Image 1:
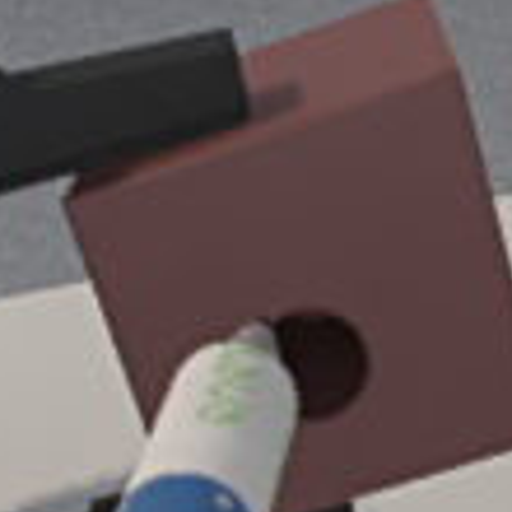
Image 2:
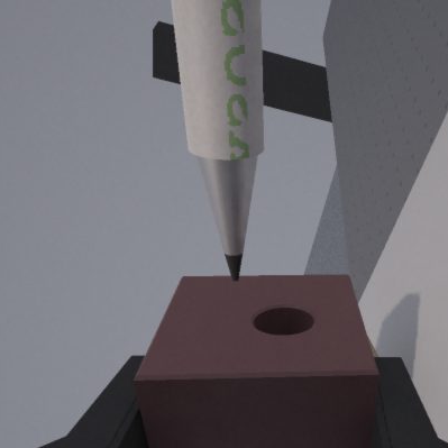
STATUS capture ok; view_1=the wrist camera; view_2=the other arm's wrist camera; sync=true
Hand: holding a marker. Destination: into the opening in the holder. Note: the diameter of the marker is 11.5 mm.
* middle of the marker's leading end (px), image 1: [263, 321]
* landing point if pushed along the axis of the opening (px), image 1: [265, 297]
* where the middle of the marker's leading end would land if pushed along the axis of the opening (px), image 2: [239, 325]
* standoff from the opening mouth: 9.5 mm
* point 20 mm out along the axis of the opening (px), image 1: [310, 426]
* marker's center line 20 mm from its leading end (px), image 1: [238, 392]
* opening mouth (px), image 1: [310, 367]
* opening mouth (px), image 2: [283, 318]
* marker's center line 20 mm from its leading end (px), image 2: [228, 168]
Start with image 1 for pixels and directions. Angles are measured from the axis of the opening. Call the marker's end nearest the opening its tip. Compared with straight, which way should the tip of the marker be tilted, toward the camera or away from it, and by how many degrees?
Away from the camera, 4°
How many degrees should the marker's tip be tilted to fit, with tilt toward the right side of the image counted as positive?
-5°
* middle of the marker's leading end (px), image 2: [235, 279]
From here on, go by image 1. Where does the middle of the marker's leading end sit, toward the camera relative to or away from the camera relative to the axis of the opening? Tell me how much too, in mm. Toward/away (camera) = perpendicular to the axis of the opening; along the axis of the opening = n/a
7.4 mm toward
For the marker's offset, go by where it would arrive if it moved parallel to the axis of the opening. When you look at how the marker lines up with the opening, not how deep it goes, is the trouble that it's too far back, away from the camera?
No
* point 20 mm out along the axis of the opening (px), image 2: [281, 218]
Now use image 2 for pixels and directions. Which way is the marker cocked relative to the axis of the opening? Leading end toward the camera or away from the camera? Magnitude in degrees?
7 degrees away
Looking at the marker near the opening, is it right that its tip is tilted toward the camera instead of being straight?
No
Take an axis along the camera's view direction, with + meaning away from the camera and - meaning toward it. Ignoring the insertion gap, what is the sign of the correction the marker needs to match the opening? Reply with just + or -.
+
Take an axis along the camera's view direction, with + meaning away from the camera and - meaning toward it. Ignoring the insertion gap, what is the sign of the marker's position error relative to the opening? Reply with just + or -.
-
